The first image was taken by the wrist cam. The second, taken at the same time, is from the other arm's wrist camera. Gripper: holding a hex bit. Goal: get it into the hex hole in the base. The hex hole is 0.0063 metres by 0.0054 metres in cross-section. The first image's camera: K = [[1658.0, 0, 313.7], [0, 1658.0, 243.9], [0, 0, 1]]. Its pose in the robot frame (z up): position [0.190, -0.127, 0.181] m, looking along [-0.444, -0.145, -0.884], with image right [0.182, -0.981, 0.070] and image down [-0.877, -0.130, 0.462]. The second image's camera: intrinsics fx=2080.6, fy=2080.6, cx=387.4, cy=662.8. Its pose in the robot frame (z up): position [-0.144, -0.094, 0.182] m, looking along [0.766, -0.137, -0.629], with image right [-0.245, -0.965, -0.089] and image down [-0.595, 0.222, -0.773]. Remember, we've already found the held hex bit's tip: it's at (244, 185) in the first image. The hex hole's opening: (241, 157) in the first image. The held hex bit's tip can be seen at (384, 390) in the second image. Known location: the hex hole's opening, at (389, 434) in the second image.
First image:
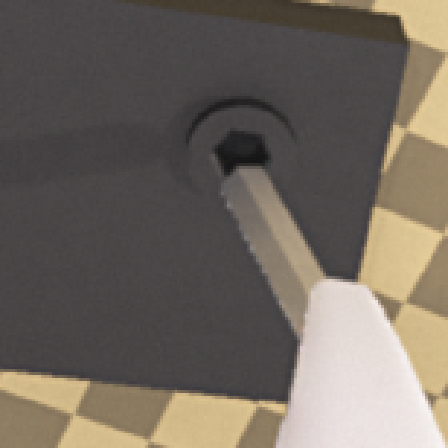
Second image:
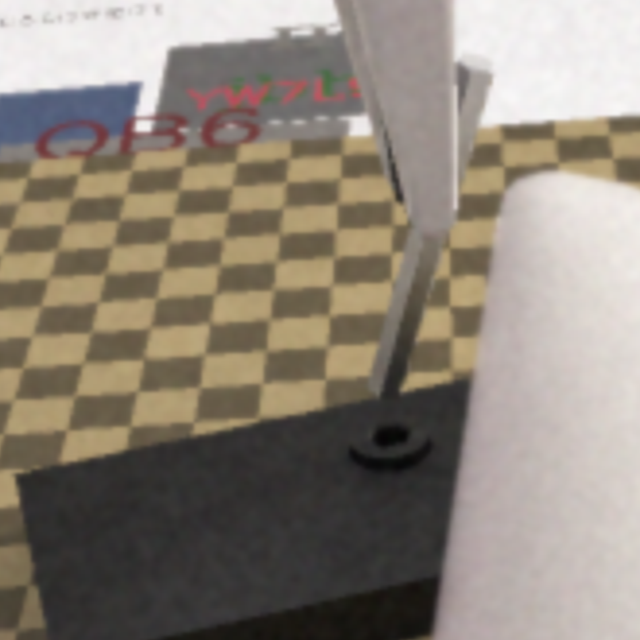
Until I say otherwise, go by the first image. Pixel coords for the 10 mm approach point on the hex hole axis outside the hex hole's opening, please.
(244, 196)
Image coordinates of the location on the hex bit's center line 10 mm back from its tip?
(273, 239)
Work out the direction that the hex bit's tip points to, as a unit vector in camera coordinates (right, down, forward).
[-0.34, -0.58, 0.74]
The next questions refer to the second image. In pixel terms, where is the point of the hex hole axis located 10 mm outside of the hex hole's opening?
(383, 377)
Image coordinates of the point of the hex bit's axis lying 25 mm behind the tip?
(425, 244)
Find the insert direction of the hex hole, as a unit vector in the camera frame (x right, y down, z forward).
[0.09, 0.77, 0.63]
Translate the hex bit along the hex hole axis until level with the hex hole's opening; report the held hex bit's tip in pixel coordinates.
(388, 434)
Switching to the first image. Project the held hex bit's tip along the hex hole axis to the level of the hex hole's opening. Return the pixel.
(241, 155)
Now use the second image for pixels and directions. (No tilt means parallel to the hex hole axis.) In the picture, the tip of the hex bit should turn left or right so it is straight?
right
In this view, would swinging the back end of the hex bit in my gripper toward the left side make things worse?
No
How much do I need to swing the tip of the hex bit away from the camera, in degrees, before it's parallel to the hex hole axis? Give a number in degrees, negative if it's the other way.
-3.4
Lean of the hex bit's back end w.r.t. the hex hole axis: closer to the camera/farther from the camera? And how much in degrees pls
3.4° closer
